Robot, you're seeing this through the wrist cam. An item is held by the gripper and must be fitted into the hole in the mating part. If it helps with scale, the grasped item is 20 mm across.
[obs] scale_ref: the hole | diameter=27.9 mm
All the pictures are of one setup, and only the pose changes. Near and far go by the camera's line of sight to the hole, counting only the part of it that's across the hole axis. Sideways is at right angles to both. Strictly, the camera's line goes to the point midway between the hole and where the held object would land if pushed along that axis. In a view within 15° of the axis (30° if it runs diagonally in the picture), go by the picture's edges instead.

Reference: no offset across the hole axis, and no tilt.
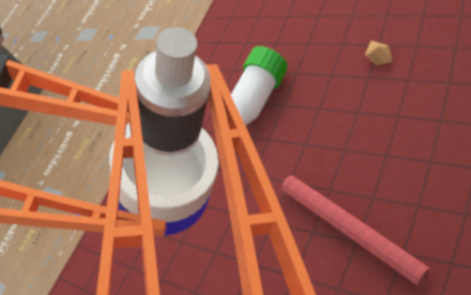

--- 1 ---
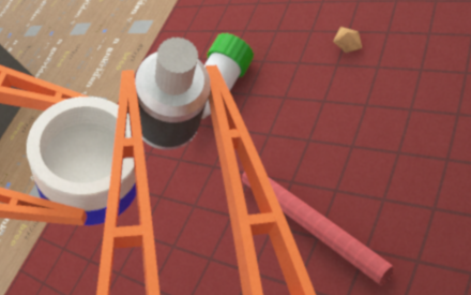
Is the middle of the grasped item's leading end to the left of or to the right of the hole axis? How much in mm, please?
25.7 mm right
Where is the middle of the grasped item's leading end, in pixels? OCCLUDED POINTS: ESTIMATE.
(166, 121)
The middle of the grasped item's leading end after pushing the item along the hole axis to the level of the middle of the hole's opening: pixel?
(165, 130)

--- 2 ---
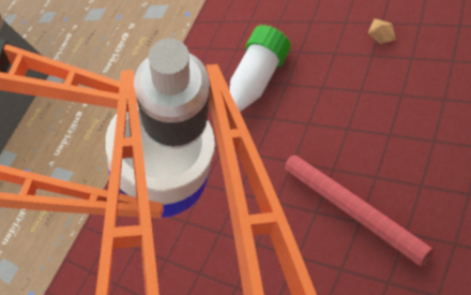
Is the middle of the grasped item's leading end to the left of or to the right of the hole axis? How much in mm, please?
4.2 mm right
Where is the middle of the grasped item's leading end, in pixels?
(174, 120)
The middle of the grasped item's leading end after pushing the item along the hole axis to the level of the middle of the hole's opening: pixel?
(172, 141)

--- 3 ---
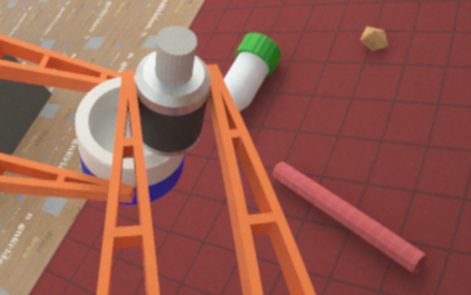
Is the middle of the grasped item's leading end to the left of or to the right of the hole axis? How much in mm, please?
10.9 mm right
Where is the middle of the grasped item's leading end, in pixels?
(167, 131)
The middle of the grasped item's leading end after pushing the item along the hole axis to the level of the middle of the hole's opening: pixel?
(167, 136)

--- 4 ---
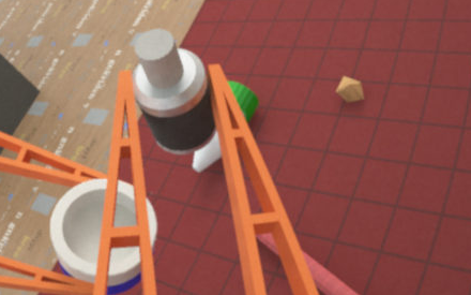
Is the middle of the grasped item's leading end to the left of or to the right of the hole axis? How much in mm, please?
24.6 mm right
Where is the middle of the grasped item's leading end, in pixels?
(186, 128)
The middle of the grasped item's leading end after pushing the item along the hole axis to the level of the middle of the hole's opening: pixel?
(178, 178)

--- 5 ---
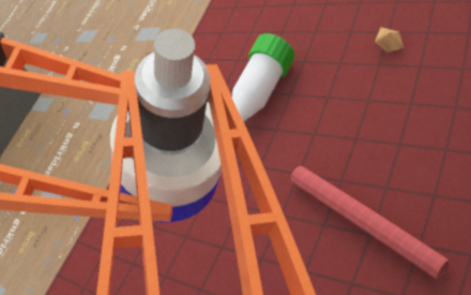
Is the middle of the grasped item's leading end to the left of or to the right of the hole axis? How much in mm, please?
0.5 mm left
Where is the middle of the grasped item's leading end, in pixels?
(169, 129)
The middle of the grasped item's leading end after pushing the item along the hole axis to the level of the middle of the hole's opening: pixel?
(169, 129)

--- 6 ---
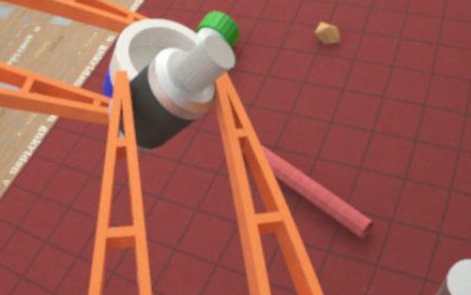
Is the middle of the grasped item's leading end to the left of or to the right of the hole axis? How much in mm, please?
1.0 mm left
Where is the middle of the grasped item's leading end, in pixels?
(133, 124)
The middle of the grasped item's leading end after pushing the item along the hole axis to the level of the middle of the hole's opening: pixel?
(130, 130)
